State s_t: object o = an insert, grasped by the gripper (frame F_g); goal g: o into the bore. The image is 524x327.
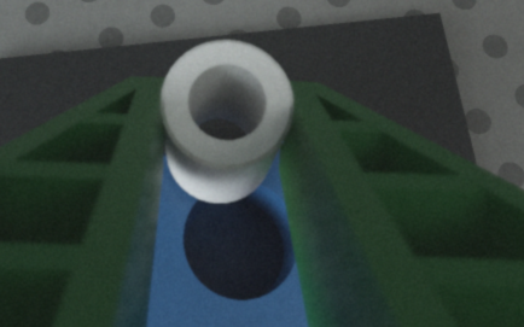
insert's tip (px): (219, 149)
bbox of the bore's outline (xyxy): [183, 180, 298, 300]
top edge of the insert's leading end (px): (218, 97)
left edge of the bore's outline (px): (183, 239)
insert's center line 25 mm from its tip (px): (225, 110)
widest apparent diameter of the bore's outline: 120 px
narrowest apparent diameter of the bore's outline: 114 px
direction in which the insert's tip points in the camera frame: [0.01, 0.37, 0.93]
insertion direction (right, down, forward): [0.01, 0.37, 0.93]
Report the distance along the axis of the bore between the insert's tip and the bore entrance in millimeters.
Can't tell exactly from nearly end-on: about 0 to 9 mm. A look from the side would help.
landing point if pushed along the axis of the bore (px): (218, 153)
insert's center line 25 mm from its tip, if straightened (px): (225, 110)
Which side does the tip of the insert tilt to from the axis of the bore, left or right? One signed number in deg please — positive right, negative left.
0.0
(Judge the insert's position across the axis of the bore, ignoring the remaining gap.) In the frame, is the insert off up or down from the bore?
up
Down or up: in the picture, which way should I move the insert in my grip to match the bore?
down
